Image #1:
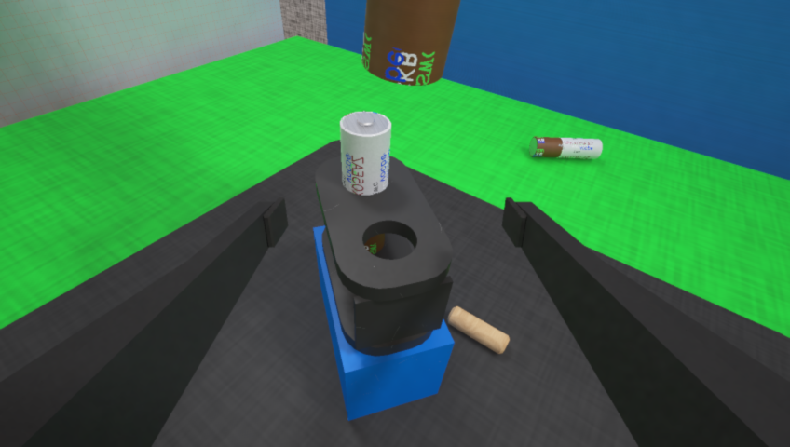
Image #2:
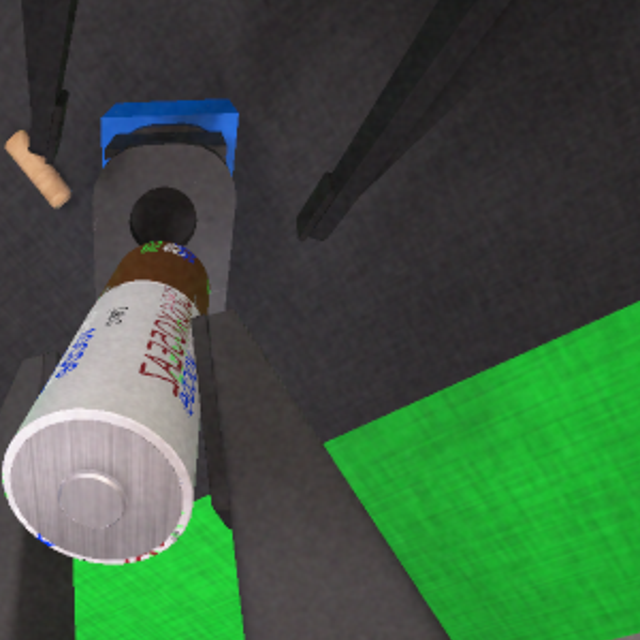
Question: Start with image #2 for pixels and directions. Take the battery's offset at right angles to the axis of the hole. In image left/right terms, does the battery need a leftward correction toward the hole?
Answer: Yes

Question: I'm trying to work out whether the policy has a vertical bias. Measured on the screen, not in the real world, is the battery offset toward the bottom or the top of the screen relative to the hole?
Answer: Top

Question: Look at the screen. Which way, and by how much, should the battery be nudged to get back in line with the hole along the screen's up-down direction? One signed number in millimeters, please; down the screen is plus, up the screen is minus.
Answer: +3.9 mm

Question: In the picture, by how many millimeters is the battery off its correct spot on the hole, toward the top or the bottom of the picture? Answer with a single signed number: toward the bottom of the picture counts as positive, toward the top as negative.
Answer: -3.9 mm

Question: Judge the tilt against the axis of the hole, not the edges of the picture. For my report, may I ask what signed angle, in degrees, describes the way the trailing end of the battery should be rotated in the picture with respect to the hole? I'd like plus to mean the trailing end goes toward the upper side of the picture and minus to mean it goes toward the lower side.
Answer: -4°

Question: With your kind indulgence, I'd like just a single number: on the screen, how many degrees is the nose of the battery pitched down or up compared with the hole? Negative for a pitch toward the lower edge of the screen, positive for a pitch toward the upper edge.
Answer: -4°

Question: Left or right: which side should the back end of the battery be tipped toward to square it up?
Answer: Right

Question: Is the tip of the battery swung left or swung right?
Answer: It's swung right.

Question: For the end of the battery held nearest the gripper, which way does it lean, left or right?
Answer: left
